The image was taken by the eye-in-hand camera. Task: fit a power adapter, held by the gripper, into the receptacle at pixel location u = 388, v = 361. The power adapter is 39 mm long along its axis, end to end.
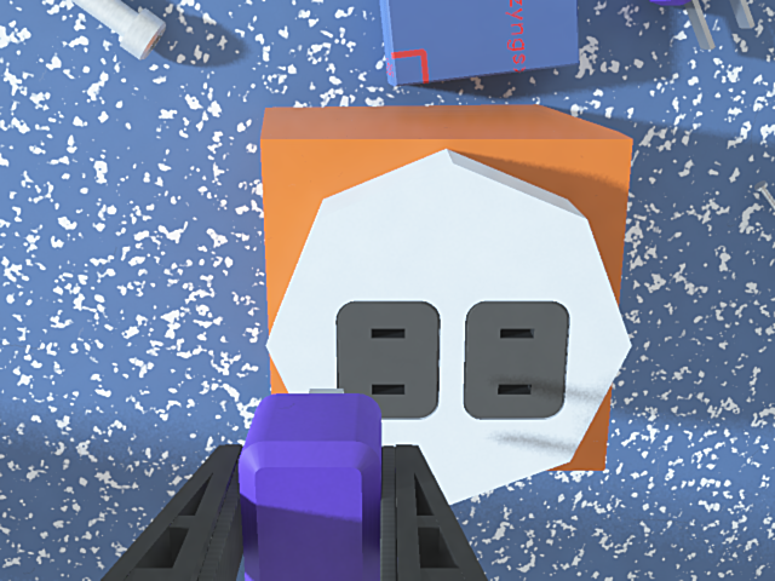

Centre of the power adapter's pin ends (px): [327, 422]
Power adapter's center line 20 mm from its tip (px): [319, 476]
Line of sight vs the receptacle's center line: 22°
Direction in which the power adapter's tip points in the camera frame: [0.00, -0.30, 0.95]
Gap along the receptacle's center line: 21.7 mm
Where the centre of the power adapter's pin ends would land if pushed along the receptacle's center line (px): [334, 376]
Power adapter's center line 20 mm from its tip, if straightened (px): [319, 476]
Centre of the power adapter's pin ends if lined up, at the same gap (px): [388, 405]

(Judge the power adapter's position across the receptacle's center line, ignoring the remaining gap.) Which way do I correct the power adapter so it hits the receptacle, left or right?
right

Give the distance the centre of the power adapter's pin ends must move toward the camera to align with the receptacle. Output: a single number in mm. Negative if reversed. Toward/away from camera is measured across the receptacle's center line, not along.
4.4

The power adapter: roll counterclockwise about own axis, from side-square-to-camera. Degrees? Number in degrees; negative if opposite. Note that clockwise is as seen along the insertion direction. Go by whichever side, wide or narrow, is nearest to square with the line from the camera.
9
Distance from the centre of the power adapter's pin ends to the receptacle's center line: 12.0 mm
